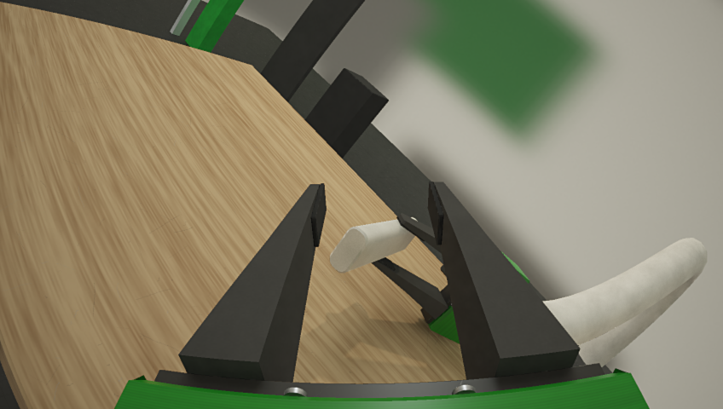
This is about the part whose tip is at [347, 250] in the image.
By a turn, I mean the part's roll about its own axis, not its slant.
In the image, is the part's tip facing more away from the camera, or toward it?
Toward

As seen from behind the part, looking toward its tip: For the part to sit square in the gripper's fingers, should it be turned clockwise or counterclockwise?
Counterclockwise

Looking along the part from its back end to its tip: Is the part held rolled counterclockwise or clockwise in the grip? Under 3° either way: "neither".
Clockwise
